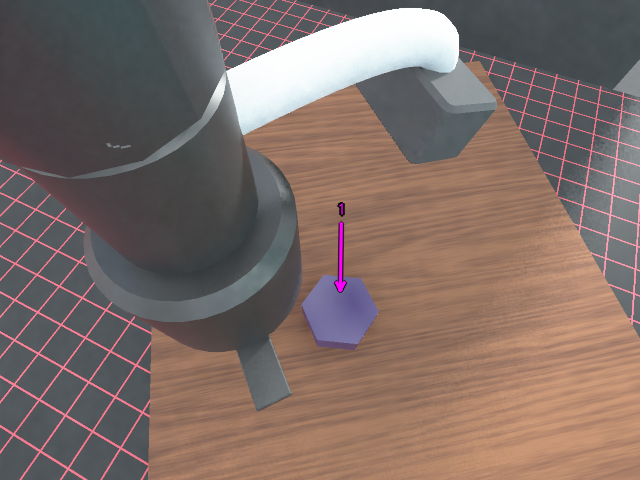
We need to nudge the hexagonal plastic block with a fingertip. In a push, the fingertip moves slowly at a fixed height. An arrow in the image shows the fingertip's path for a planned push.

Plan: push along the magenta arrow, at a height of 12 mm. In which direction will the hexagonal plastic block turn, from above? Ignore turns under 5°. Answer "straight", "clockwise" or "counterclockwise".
straight
